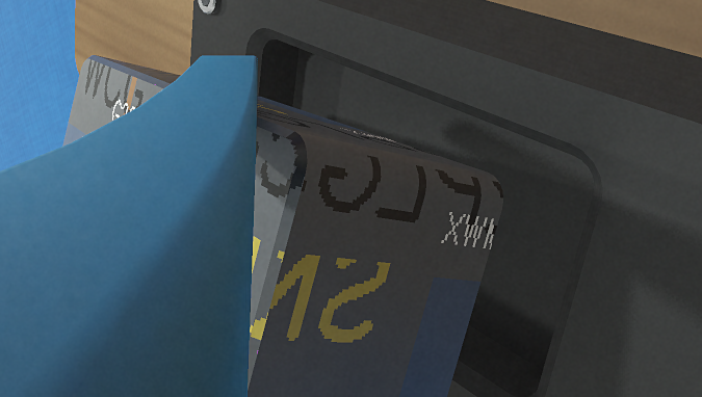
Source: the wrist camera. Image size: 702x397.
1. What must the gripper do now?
Swing the held piece's rear end 21° toward the bottom of the picture, pivoting on its leading end. Turn it 8° clockwise, as seen from its rear end. Move the held piece 2.8 mm toward the top of the picture and 2.1 mm further from the camera. Then push it straight in.

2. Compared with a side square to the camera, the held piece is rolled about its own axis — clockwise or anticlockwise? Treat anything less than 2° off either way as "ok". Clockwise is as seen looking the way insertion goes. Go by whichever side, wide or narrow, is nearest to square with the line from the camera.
Clockwise

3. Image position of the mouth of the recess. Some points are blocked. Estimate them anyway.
x=373, y=203

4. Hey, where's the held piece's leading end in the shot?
x=305, y=249

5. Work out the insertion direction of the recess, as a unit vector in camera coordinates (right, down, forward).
[0.74, -0.19, 0.64]

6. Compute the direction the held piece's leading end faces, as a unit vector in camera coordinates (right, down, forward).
[0.82, 0.16, 0.55]

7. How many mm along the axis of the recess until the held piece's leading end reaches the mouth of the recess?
17.0 mm

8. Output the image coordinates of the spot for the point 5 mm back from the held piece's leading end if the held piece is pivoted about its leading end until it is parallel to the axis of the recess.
x=277, y=259
